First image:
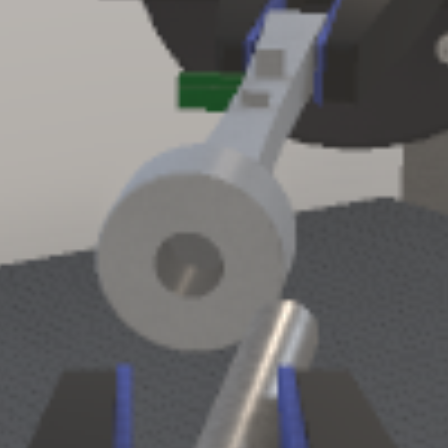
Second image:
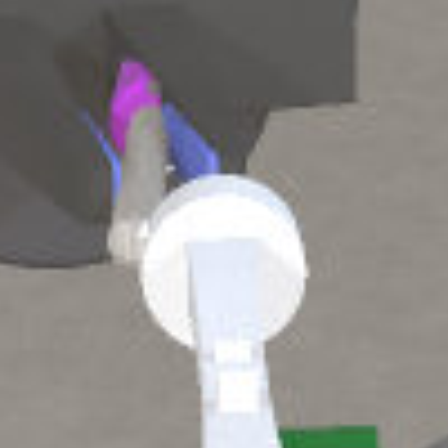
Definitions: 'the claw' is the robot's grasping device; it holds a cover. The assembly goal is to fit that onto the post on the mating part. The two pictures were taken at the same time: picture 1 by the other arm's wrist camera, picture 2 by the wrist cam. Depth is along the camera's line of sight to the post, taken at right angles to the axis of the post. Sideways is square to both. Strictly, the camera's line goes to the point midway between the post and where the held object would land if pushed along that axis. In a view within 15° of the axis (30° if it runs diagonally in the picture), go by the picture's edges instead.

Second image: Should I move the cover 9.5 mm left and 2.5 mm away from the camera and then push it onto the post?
Yes. It's already straight, so go ahead.

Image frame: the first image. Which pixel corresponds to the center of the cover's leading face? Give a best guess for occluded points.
(189, 265)

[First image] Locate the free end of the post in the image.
(285, 327)

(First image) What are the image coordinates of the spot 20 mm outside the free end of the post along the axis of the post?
(318, 244)

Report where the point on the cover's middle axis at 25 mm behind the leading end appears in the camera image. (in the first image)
(232, 175)

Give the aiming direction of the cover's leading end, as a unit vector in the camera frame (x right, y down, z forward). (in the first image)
[-0.22, 0.42, -0.88]

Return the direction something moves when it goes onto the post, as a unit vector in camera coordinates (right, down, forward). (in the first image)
[-0.24, 0.42, -0.87]

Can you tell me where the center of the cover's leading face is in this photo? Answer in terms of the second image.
(221, 251)

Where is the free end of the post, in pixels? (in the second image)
(133, 246)

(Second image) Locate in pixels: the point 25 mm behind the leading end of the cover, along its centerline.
(228, 330)

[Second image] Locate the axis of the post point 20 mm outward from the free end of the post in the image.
(125, 305)

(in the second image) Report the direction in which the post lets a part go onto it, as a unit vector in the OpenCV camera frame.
[0.06, -0.42, 0.90]

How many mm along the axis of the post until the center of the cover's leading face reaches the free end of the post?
8.0 mm

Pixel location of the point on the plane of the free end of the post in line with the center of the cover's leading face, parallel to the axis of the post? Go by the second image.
(221, 229)

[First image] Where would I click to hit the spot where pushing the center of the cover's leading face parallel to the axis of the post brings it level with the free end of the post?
(170, 299)

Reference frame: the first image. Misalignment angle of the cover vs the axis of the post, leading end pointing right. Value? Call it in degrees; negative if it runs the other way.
1.3

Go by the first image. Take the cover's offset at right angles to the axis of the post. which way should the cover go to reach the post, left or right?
right

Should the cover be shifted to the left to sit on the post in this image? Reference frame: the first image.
No
